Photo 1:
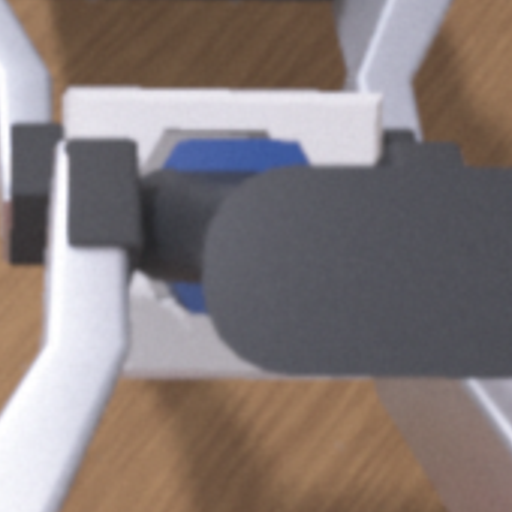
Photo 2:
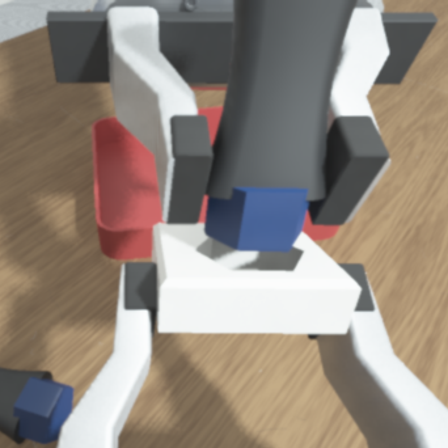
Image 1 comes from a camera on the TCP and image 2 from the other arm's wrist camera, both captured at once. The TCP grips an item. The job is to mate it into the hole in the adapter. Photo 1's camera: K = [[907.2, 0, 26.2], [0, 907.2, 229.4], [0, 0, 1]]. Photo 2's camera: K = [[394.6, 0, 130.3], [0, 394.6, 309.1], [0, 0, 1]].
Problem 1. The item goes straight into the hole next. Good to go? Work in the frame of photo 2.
Yes. It's lined up and straight, so guide it straight in.
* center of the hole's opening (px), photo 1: (213, 218)
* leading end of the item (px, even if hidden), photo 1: (219, 221)
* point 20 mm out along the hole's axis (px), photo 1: (244, 225)
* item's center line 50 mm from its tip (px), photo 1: (323, 247)
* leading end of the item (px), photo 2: (251, 236)
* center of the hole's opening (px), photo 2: (249, 250)
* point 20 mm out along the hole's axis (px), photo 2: (260, 184)
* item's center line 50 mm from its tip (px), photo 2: (288, 34)
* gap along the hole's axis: 4.6 mm
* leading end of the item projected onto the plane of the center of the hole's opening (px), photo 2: (249, 250)
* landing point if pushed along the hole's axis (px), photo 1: (213, 220)
